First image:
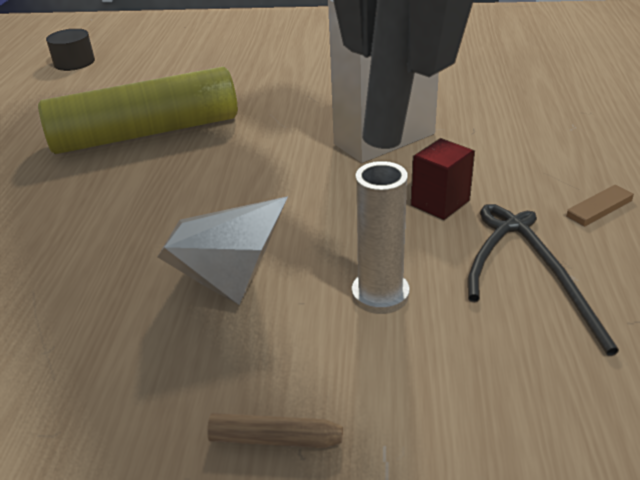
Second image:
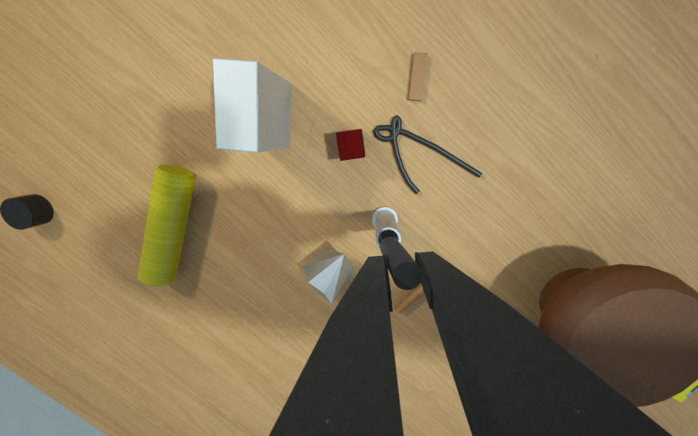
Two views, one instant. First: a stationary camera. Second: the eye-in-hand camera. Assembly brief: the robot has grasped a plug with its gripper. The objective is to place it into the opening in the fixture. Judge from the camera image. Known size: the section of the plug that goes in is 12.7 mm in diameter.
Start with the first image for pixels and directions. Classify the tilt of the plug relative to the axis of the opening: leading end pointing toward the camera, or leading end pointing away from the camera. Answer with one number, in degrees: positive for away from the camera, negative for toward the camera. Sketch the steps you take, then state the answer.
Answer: Leading end at (381, 138)
30 mm back along its center line: (396, 43)
If it were straight, that would be at (382, 41)
The difference has a component of 1.6 px toward the camera
At about 1.39 px/mm, that's 1.6 / 1.39 = 1.2 mm
Its tail end leans asin(1.2 / 30) = 2° that way, so its leading end points away from the camera
Final answer: 2

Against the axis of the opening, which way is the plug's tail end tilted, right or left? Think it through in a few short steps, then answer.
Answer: Leading end at (381, 138)
30 mm back along its center line: (396, 43)
If it were straight, that would be at (382, 41)
The difference has a component of 13.9 px right
At about 3.68 px/mm, that's 13.9 / 3.68 = 3.8 mm
Its tail end leans asin(3.8 / 30) = 7° that way, so its leading end points left
Final answer: Right
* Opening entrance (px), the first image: (381, 174)
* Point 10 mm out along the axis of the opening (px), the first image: (381, 146)
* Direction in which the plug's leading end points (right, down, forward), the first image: [-0.07, 0.77, 0.64]
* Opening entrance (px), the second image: (388, 239)
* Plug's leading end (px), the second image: (389, 246)
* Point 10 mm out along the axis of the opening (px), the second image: (389, 244)
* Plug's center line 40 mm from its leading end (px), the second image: (404, 271)
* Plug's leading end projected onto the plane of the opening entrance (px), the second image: (388, 239)
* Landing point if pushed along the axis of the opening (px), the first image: (381, 174)
